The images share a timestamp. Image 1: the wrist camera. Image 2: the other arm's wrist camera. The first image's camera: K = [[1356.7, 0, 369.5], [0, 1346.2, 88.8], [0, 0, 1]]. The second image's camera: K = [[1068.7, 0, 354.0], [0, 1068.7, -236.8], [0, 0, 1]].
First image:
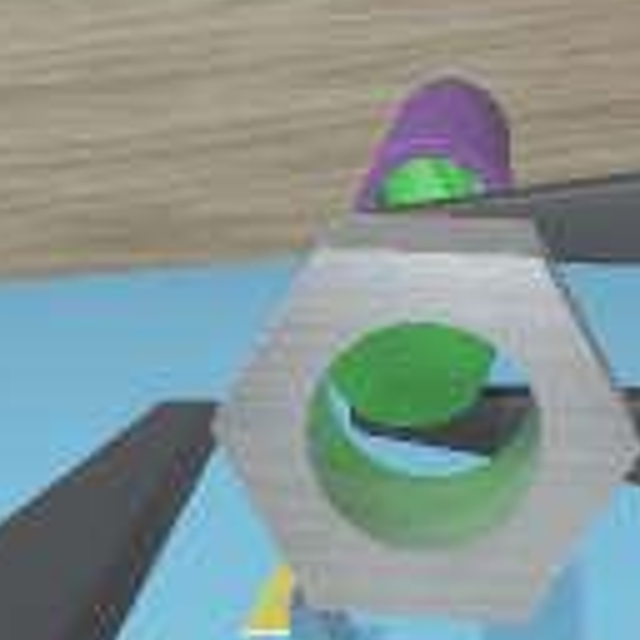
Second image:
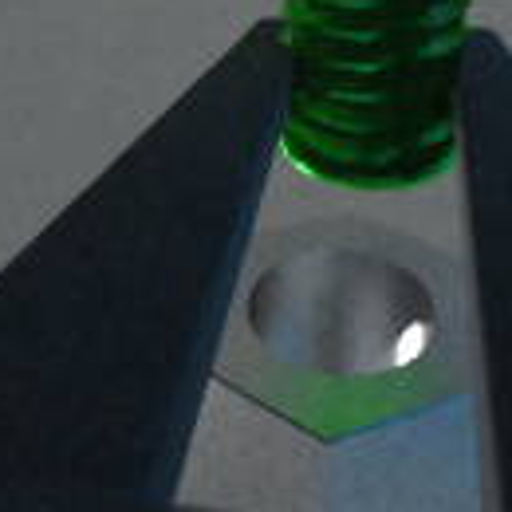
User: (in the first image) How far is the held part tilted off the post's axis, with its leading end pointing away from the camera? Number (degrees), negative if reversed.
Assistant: +2

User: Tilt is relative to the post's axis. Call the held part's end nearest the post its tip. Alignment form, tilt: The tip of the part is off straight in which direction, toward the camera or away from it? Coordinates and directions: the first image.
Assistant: The tip is off straight by 2° away from the camera.

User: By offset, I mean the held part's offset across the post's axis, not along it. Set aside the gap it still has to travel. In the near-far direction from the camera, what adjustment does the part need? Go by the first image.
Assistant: Move it farther from the camera.

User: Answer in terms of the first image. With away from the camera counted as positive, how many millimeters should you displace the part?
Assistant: 3.5 mm

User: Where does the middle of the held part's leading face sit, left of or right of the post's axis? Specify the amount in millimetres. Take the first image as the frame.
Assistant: 3.5 mm right

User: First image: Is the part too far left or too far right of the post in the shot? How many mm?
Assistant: Right, 3.5 mm

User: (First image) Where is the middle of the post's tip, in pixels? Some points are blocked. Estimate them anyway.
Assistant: [406, 346]

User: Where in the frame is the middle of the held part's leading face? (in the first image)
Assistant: [430, 377]

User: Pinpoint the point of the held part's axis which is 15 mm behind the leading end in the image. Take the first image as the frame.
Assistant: [425, 419]

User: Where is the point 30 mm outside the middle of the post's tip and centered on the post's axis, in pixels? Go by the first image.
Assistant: [389, 428]

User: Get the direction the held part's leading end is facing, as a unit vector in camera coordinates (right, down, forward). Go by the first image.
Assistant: [0.08, -0.09, 0.99]

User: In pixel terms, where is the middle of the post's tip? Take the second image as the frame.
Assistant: [371, 144]

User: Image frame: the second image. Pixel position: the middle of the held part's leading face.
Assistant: [341, 307]

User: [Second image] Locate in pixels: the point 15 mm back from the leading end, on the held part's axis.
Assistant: [335, 411]

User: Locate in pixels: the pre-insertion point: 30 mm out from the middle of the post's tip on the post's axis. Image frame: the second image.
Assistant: [364, 352]

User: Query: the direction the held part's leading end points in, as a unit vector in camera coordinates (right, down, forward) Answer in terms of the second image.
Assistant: [0.06, -0.99, -0.16]

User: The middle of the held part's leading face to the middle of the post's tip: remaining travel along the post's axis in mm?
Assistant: 20.6 mm

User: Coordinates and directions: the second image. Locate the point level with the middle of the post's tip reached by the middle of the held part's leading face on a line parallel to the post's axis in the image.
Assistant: [346, 159]

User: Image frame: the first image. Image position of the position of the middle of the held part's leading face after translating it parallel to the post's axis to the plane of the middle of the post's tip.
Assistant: [437, 326]
